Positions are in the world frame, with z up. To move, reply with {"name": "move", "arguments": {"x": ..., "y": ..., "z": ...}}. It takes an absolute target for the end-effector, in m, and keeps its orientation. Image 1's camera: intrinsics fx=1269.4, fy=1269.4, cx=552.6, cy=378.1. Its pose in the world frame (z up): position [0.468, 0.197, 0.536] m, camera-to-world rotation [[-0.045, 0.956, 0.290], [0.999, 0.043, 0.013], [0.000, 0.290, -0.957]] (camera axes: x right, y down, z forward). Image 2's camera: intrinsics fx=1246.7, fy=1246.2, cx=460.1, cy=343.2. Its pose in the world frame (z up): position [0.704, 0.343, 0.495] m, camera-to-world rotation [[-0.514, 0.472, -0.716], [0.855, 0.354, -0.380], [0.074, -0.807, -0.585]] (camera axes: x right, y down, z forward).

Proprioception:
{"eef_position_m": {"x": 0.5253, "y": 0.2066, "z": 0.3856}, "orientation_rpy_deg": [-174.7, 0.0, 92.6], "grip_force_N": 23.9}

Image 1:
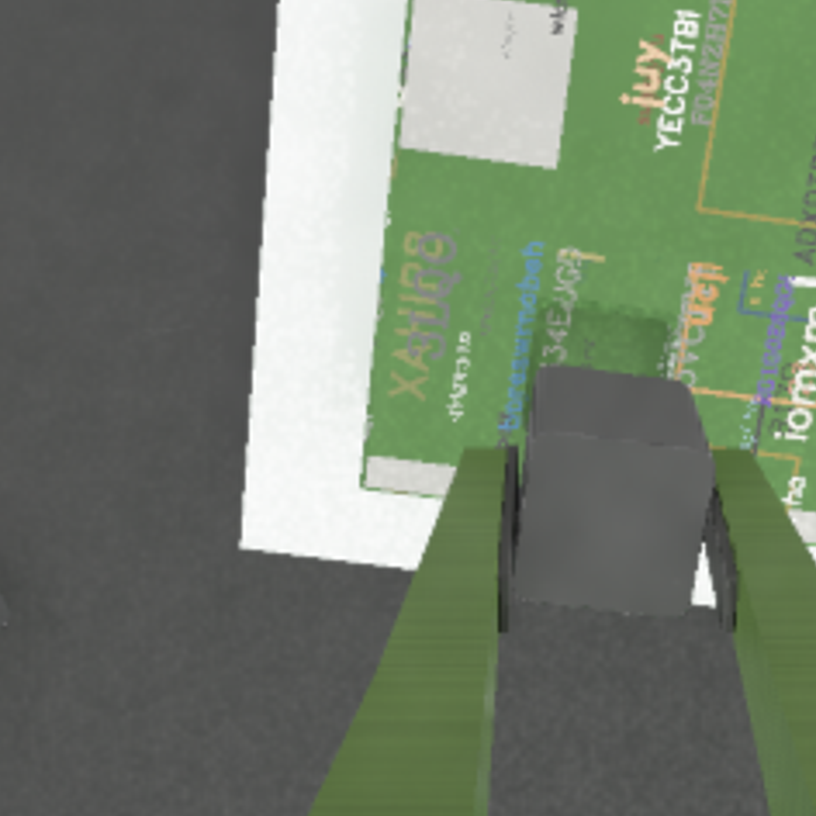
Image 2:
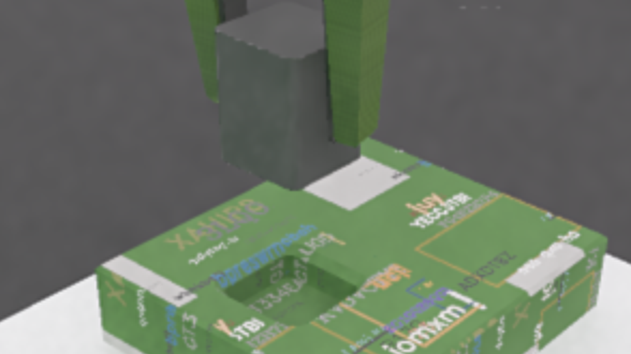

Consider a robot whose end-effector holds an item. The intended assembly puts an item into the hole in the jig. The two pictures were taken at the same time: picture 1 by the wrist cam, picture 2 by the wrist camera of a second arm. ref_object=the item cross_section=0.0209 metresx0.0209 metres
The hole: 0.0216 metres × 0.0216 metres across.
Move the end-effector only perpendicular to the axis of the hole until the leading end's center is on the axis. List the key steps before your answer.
Now at {"x": 0.5253, "y": 0.2066, "z": 0.3856}
Move by {"x": 0.0002, "y": 0.0000, "z": 0.0000}
x: 0.5253 + 0.0002 = 0.5255
y: 0.2066 + 0.0000 = 0.2066
z: 0.3856 + 0.0000 = 0.3856
Final answer: {"name": "move", "arguments": {"x": 0.5255, "y": 0.2066, "z": 0.3856}}
